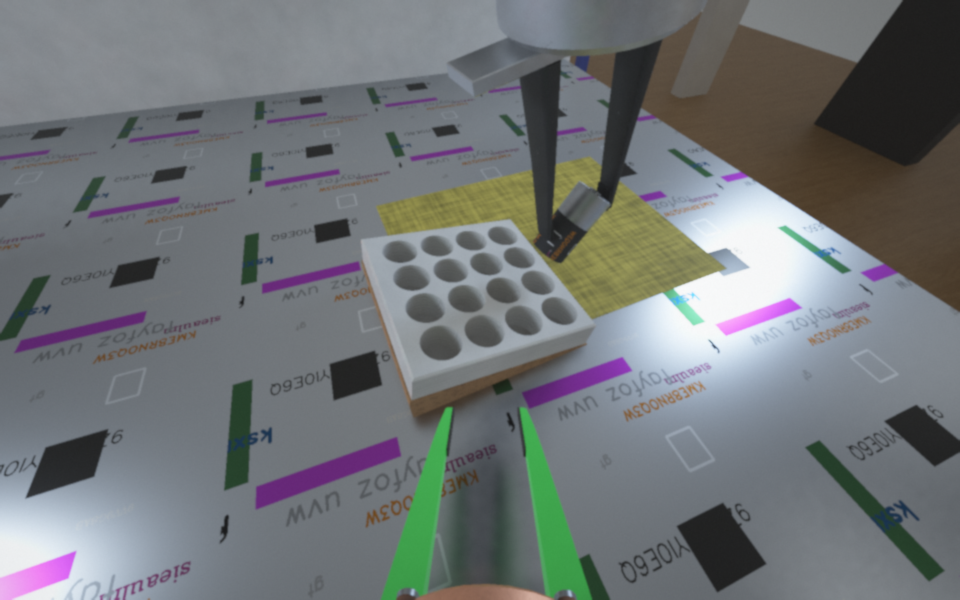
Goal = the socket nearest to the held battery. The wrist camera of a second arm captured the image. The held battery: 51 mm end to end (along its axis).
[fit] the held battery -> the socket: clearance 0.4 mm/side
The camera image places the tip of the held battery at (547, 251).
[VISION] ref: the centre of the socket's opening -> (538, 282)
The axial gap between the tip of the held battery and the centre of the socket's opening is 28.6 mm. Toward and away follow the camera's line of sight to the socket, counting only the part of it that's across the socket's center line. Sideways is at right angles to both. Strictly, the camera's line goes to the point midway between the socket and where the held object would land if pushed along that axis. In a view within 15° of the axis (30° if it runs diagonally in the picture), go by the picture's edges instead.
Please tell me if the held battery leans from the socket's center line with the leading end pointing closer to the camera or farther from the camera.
Closer

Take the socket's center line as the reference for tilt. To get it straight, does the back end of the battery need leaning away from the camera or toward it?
Toward the camera

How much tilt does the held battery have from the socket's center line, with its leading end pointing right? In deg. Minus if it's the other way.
-18

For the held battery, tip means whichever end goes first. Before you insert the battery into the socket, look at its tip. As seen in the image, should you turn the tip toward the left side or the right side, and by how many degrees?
The right side, 18 degrees

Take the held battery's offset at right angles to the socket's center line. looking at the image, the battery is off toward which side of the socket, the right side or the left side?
the left side

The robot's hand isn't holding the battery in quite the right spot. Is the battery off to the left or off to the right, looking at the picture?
It's off to the left.

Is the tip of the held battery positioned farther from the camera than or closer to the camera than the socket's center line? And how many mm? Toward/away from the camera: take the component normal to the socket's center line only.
1.3 mm farther
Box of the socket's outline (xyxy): [521, 270, 554, 294]
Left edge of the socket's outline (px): (521, 276)
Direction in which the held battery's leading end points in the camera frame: [-0.54, 0.72, 0.43]
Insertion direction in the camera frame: [-0.16, 0.68, 0.72]
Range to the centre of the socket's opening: 27.5 cm
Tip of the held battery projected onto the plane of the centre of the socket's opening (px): (536, 280)
